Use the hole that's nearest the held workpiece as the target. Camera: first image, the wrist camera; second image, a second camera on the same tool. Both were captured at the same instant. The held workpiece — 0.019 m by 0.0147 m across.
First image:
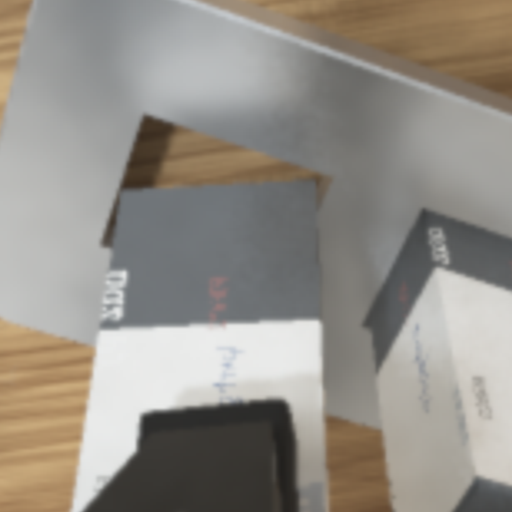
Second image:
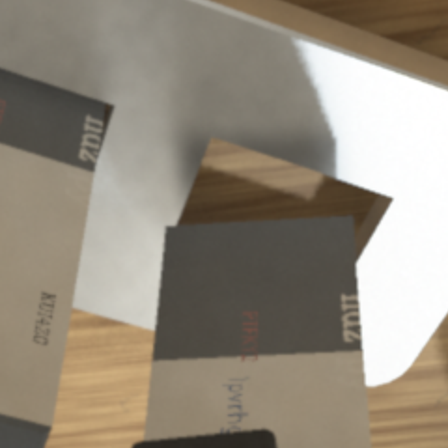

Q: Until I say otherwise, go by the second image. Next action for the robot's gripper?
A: Swing the held workpiece's tail end 5.5° farther from the camera, pivoting on its leading end. Turn it 24.5° clockwise, as seen from its tail end. Move the held workpiece 1.3 mm right and 0.7 mm closer to the camera. Then guide it straight in.
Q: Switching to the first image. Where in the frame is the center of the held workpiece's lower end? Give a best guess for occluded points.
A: (225, 243)
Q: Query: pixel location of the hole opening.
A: (214, 212)
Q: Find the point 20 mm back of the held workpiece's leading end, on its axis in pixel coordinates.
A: (218, 376)
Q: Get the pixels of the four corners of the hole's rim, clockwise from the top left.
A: (143, 113), (333, 177), (277, 300), (99, 245)
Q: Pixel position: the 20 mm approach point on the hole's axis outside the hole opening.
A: (208, 319)
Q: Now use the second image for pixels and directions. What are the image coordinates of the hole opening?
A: (277, 225)
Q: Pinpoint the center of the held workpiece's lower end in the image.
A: (263, 277)
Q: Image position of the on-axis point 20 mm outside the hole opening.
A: (274, 358)
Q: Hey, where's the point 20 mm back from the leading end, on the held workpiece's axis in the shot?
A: (262, 405)
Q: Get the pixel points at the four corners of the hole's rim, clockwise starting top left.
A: (211, 137), (395, 197), (334, 303), (164, 252)
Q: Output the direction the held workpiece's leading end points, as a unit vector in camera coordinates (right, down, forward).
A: [0.02, -0.74, 0.67]
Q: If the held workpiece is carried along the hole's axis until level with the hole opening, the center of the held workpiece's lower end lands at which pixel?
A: (264, 230)
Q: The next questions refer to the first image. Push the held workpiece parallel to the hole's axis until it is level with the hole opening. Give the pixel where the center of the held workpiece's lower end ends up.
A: (226, 206)
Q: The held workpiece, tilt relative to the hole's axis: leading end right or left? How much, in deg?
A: right, 0.6°
